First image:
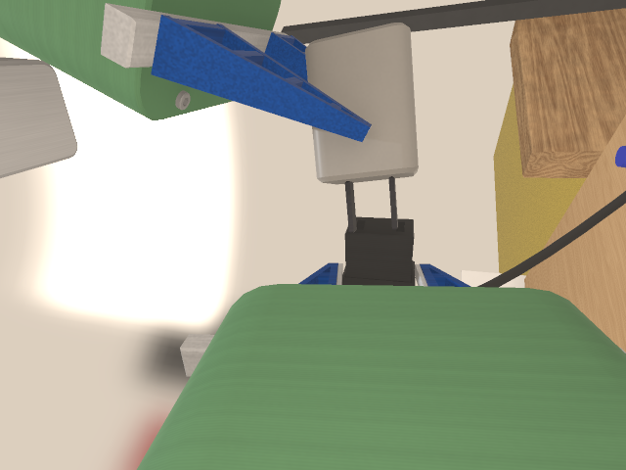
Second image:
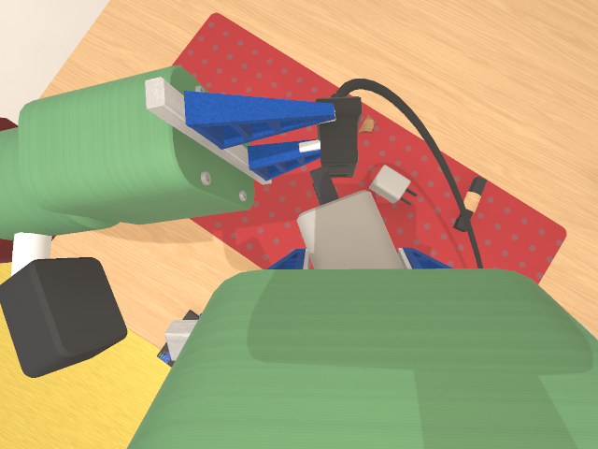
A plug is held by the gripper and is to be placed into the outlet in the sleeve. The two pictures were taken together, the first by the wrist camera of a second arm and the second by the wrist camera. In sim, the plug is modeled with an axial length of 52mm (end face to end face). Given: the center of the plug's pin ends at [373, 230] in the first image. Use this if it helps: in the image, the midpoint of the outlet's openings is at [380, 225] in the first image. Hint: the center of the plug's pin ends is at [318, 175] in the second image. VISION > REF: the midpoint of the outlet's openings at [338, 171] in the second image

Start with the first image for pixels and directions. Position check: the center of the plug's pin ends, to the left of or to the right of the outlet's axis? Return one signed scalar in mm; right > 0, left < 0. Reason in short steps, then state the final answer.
Leading end at [373, 230], outlet at [380, 225]
Gap along the axis ≈ 1.9 mm
Pushed straight in, it lands at [373, 236]
Its miss has a component of 6.3 px left
Scale that way ≈ 3.23 px/mm
Offset = 6.3 / 3.23 = 2.0 mm
=> -2.0

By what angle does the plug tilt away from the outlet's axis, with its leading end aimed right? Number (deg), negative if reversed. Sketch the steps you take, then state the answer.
Leading end at [373, 230]
50 mm back along its center line: [361, 56]
If it were straight, that would be at [377, 39]
The difference has a component of 18.7 px left
At about 3.88 px/mm, that's 18.7 / 3.88 = 4.8 mm
Its back end leans asin(4.8 / 50) = 6° that way, so its leading end points right
=> 6

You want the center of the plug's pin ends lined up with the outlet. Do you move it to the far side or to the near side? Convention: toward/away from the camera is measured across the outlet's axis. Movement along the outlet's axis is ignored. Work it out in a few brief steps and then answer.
The first image: leading end at [373, 230], outlet at [380, 225]
The second image: leading end at [318, 175], outlet at [338, 171]
Let g be the gap along the axis, d the offset away from the first image's camera, and s the offset to the right in the first image
s ≈ -2.0 mm
In the first image it looks -1.5 mm out along the axis: 0.9 g + 0.43 d = -1.5
In the second image it looks -7.5 mm across the axis (right is positive): 1.0 d + 0.04 s = -7.5
Solving: g = 1.9 mm, d = -7.4 mm
=> far side

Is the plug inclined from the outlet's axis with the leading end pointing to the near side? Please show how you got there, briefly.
If it were straight, the plug would be seen about 64° from end-on
It's seen about 85° from end-on
Its back end leans 85 - 64 = 21° to the far side, so its leading end points to the near side
=> yes

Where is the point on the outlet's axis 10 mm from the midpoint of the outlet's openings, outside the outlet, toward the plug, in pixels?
[381, 196]

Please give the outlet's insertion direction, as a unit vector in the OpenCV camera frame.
[0.06, 0.88, 0.47]

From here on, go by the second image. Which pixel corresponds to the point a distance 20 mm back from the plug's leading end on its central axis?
[337, 223]

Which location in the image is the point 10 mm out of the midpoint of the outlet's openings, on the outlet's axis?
[338, 196]

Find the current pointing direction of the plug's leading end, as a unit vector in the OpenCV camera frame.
[-0.33, -0.91, 0.24]

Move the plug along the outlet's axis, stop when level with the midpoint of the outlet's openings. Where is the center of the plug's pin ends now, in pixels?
[318, 170]
